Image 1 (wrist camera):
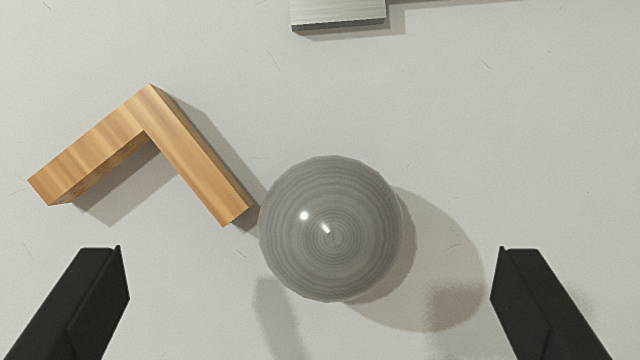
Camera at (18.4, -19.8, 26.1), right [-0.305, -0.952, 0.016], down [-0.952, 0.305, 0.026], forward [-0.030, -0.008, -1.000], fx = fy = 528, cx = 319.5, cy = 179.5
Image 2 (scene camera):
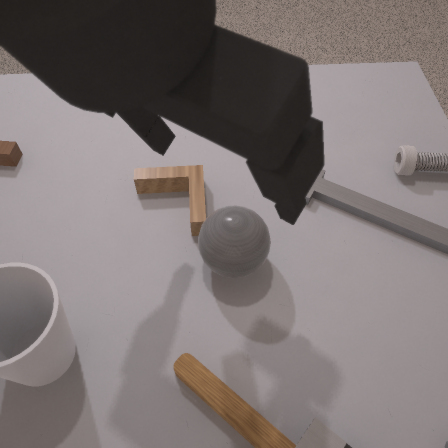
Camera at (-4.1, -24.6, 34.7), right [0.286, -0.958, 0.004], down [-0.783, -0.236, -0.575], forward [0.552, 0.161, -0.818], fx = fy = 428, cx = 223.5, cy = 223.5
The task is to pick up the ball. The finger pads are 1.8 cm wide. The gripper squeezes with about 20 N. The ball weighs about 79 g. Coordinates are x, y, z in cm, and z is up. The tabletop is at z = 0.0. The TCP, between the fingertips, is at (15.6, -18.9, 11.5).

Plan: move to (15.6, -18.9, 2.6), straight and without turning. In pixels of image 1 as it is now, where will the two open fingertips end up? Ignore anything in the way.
(196, 232) and (425, 232)

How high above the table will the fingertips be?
2.6 cm

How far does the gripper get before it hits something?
All the way
